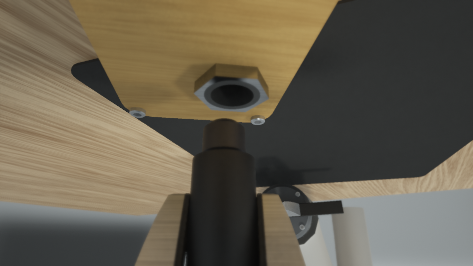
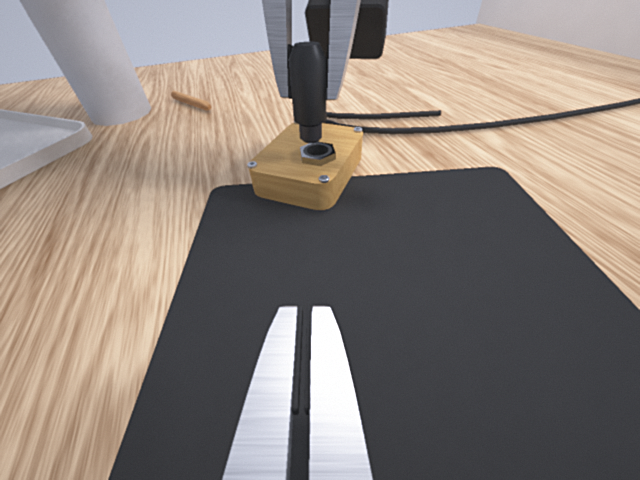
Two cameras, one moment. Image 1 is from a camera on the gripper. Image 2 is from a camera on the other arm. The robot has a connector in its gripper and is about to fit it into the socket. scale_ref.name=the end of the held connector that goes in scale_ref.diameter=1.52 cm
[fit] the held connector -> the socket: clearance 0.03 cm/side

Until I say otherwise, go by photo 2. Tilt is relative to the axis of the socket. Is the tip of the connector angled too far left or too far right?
Too far left
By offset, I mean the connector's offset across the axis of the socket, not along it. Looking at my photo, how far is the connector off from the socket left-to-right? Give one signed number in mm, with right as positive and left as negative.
-4 mm
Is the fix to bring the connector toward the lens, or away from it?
Away from the lens, 4 mm.
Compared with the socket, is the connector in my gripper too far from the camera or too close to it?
It's too close to the camera.
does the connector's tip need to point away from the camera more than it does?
yes
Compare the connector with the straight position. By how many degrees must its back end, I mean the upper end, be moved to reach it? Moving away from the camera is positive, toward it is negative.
-3.0°
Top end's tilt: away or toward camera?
away
